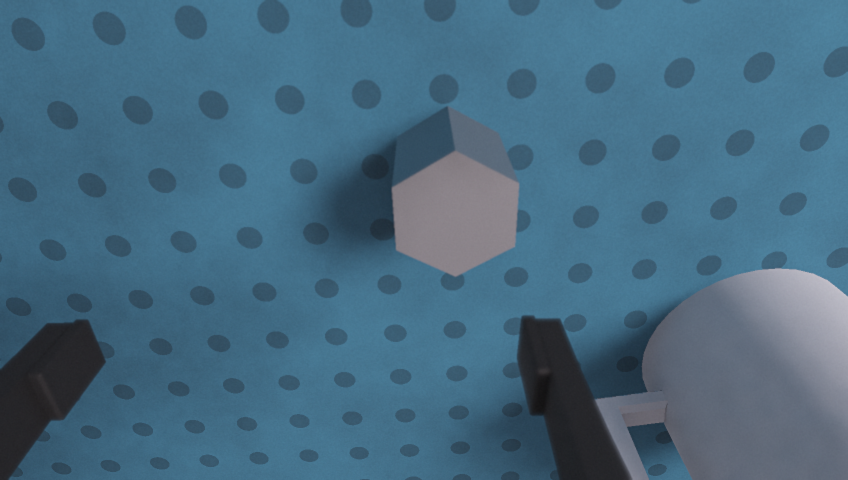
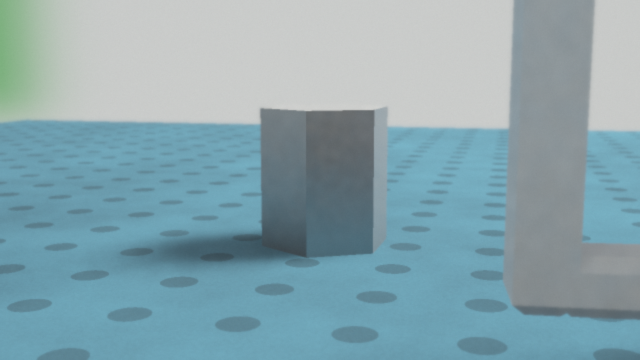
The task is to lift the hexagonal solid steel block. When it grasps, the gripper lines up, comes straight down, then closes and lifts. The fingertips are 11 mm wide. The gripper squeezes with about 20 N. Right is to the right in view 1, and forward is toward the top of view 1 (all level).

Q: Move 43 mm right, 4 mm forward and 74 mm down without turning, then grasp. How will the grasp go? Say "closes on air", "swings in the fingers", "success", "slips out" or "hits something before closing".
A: success
